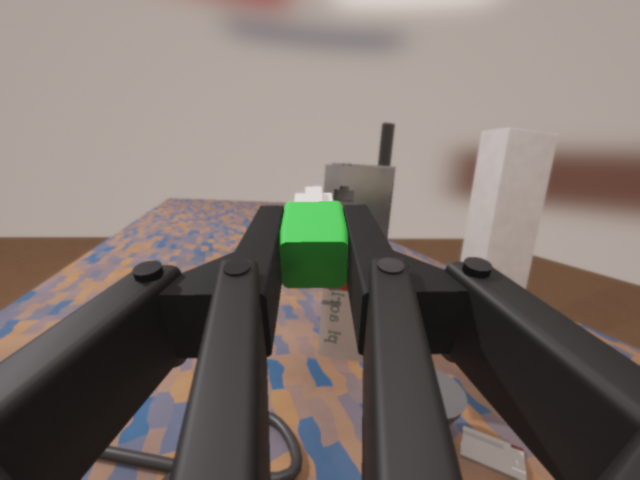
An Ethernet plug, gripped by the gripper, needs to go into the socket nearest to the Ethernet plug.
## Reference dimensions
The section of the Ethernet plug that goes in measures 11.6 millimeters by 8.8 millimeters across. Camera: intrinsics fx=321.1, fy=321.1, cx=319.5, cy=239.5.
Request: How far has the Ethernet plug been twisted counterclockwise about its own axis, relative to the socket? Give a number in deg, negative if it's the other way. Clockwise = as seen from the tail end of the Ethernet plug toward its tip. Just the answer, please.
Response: 2.5
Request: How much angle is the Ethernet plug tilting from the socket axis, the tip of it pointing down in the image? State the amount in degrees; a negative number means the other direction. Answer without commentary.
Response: -17.7
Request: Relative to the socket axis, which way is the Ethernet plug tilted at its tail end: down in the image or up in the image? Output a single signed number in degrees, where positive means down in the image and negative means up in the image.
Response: 17.7
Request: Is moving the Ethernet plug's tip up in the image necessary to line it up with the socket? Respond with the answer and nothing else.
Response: No
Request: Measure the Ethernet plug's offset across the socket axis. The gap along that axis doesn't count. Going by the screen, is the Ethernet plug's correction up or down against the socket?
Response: The correction is down on the screen.
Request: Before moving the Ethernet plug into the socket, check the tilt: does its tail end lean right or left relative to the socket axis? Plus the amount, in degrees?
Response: 11.0° right
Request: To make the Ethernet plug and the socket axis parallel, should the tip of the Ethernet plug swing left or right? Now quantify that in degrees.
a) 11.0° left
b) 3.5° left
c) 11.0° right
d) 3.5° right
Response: c
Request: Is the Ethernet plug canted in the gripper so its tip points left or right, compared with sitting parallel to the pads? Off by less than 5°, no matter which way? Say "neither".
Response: neither
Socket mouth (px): (343, 195)
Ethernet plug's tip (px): (313, 202)
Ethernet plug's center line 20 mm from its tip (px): (313, 230)
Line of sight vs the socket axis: 6.9°
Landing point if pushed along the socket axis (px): (343, 190)
